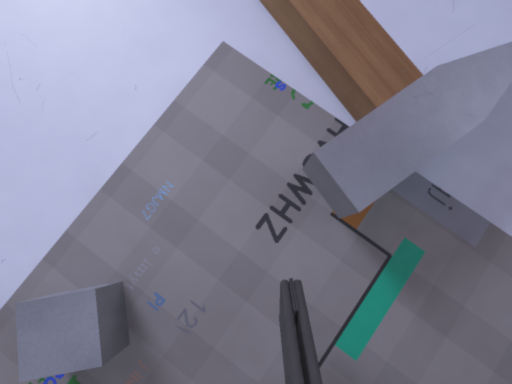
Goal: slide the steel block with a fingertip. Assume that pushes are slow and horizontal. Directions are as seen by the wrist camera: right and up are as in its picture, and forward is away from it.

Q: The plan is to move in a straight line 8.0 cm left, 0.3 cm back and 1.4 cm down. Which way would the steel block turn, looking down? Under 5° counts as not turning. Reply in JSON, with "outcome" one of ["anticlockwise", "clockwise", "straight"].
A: {"outcome": "clockwise"}
